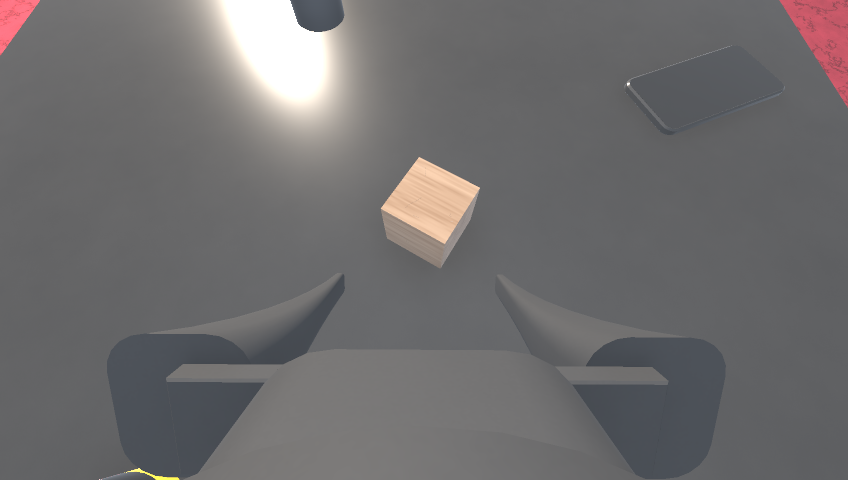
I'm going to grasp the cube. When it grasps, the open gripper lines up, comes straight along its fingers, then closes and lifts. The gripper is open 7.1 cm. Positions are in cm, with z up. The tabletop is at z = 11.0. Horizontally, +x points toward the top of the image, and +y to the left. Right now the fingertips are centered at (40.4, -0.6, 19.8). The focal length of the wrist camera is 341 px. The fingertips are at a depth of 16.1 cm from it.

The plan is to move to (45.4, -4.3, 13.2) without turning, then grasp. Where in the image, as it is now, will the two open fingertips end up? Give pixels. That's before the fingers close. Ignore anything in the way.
(422, 240) and (522, 241)

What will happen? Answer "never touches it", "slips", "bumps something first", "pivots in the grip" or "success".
bumps something first

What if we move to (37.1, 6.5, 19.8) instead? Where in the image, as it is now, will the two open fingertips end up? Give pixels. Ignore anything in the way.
(171, 354) and (337, 355)

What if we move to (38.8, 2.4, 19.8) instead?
(273, 314) and (431, 315)

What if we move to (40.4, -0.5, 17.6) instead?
(351, 294) and (484, 295)

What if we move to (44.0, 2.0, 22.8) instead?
(278, 181) and (443, 183)

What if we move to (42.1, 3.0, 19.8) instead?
(274, 247) and (419, 248)

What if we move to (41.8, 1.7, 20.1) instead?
(297, 249) and (446, 251)

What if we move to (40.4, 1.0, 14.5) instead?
(335, 306) and (451, 307)

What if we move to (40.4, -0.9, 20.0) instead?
(350, 280) and (502, 282)
